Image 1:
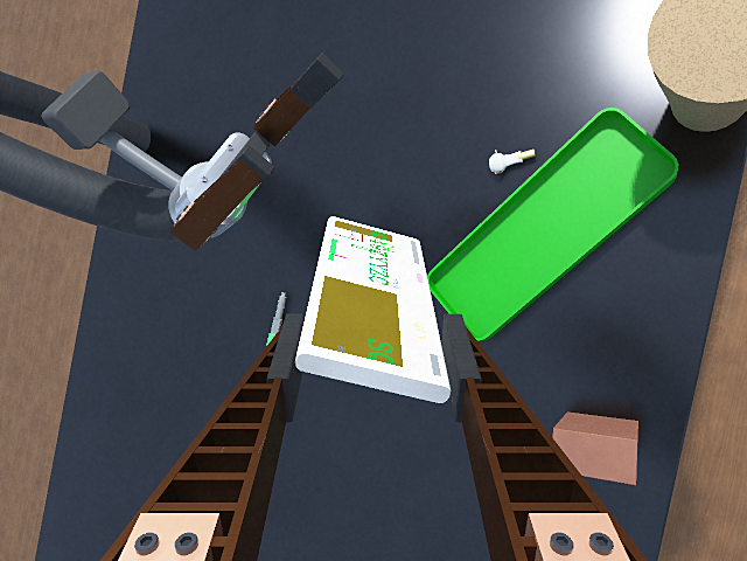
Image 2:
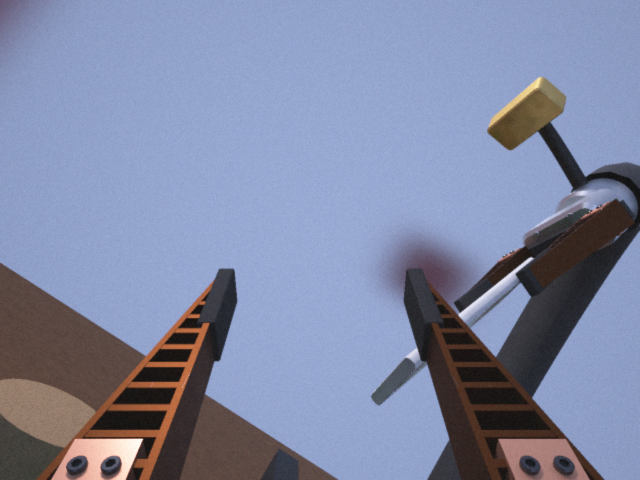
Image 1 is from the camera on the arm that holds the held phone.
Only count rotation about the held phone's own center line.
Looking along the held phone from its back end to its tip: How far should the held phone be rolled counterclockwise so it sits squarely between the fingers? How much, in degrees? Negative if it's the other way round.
16
